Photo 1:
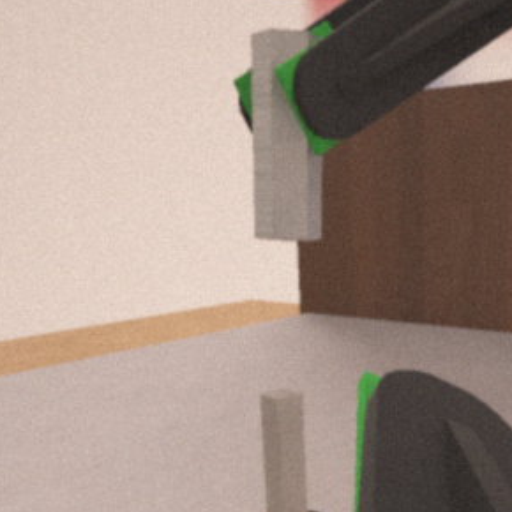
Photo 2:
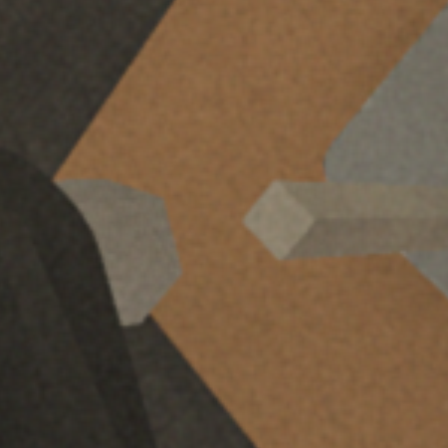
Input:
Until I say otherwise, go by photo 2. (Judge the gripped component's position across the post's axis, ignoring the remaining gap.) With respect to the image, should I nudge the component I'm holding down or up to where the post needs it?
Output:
up
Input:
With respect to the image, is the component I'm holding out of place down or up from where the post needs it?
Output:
down
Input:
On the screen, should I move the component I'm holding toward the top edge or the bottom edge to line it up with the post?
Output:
top
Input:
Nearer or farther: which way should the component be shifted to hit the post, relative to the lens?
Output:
Farther
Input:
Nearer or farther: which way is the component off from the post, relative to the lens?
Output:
Nearer
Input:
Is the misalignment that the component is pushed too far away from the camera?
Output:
No
